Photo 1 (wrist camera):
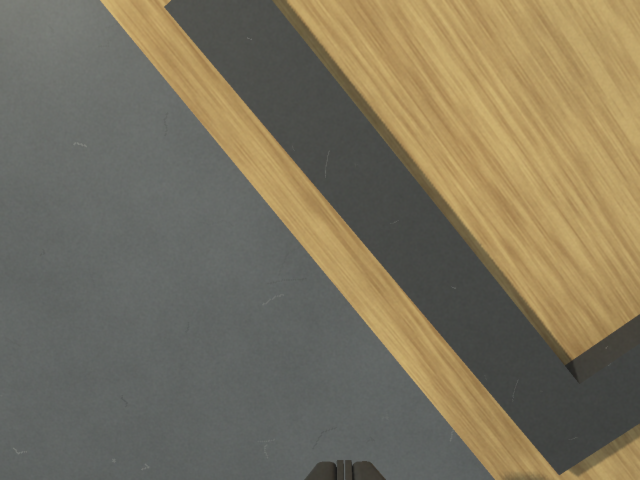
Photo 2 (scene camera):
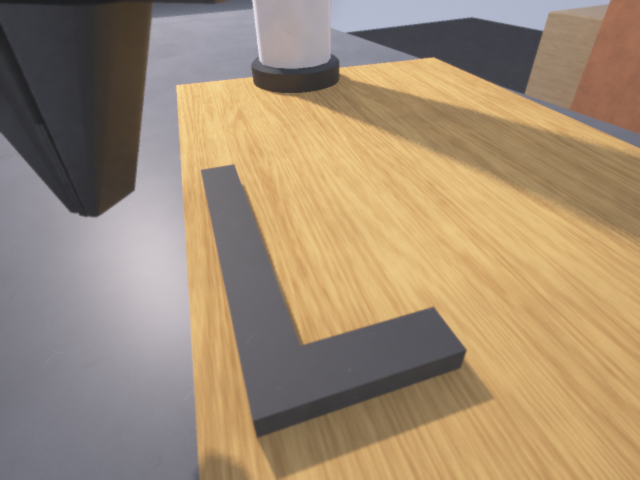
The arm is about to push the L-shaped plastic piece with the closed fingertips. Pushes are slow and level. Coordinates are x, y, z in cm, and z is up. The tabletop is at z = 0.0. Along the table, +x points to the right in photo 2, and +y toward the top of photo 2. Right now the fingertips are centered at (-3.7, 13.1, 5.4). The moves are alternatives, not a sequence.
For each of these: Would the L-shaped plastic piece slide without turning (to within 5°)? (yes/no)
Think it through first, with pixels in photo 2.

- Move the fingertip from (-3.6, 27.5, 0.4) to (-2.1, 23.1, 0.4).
Center of mass: (268, 274)
Path: (225, 149) to (236, 181)
The line of the push goes through the center of mass.
That leaves almost no lever to turn it.
Answer: yes

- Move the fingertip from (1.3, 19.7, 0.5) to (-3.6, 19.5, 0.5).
Center of mass: (268, 274)
Path: (288, 211) to (194, 215)
Looking along the push, its line passes 4.8 cm right of the center of mass.
Pushing on the right turns it counterclockwise.
Answer: no

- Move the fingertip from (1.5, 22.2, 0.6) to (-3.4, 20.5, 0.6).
Center of mass: (268, 274)
Path: (295, 185) to (202, 202)
Looking along the push, its line passes 6.6 cm right of the center of mass.
Pushing on the right turns it counterclockwise.
Answer: no

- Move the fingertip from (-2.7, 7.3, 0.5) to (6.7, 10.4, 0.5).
Center of mass: (268, 274)
Path: (113, 470) to (434, 364)
Looking along the push, its line passes 6.1 cm right of the center of mass.
Pushing on the right turns it counterclockwise.
Answer: no
